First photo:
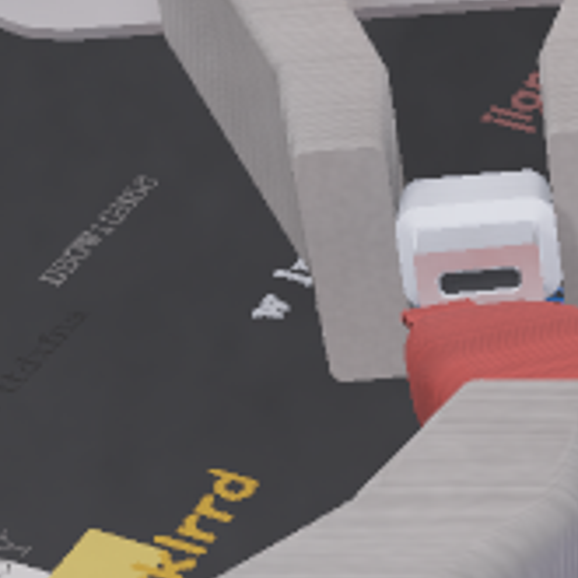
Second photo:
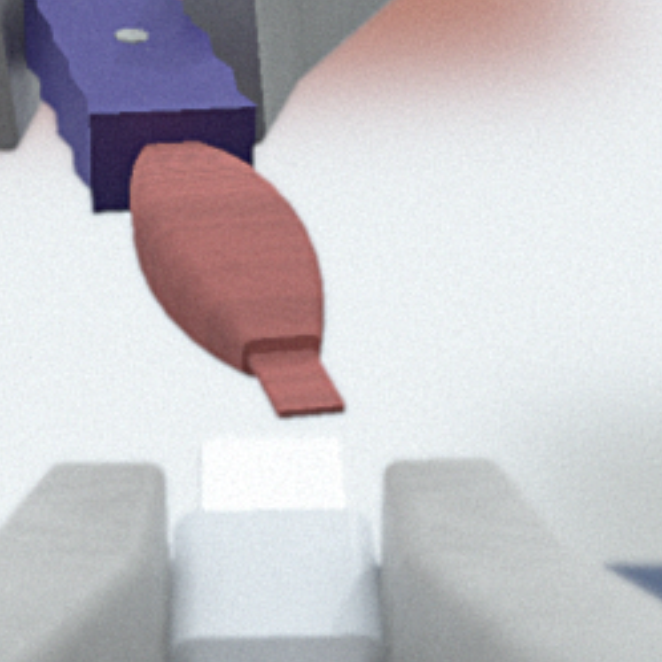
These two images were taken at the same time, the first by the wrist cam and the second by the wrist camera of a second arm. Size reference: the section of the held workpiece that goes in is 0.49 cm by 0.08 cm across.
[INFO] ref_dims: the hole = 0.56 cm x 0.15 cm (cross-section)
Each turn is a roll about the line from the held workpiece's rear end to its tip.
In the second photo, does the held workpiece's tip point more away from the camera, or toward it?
Toward
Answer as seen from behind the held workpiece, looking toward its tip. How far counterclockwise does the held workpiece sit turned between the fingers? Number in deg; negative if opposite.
7
